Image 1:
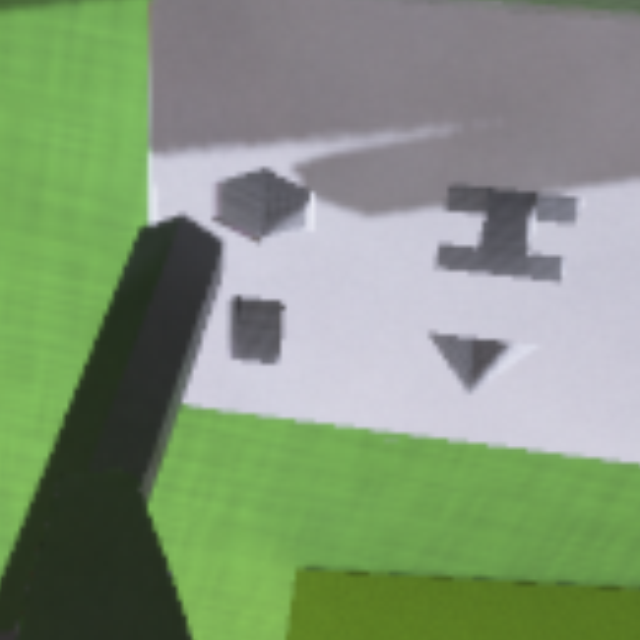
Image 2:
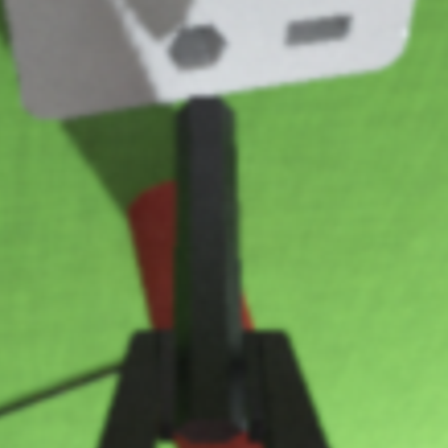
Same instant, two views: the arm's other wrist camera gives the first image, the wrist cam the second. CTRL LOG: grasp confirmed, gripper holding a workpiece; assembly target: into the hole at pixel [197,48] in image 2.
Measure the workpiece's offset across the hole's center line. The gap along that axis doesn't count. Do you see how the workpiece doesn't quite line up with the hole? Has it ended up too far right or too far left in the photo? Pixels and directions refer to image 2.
It's ended up too far left.

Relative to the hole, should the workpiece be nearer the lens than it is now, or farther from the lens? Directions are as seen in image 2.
Nearer

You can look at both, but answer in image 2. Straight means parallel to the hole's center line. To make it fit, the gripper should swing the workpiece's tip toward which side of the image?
Left

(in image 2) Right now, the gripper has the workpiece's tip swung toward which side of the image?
Right

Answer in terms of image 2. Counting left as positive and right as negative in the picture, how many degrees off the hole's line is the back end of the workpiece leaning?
13°
